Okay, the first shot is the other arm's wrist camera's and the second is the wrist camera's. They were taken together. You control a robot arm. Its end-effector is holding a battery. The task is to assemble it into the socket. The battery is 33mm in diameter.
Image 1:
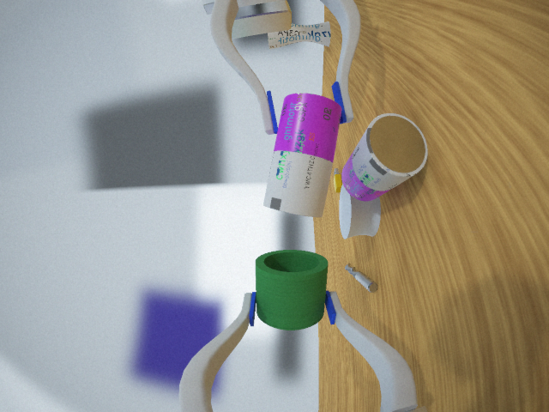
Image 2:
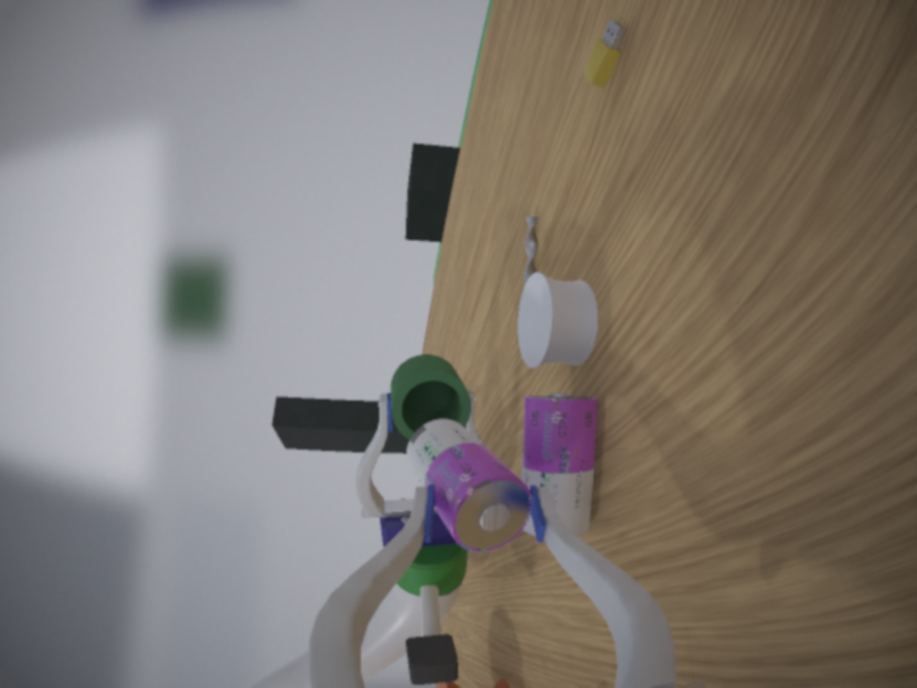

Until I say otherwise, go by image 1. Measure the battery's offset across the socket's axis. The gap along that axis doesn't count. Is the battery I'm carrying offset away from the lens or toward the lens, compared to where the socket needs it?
It's offset toward the lens.

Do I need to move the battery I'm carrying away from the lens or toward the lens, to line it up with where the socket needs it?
I need to move it away from the lens.

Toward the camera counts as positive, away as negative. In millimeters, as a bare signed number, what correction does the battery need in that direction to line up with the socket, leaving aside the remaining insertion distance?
-8.4

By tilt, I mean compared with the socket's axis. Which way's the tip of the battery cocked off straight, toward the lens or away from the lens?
Toward

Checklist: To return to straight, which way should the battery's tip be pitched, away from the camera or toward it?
The tip should be pitched 4° away from the camera.

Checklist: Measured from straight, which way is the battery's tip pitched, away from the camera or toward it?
The tip is pitched 4° toward the camera.

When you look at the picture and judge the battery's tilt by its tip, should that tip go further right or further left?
The tip should go further right.

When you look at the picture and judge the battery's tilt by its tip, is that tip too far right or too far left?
The tip is too far left.
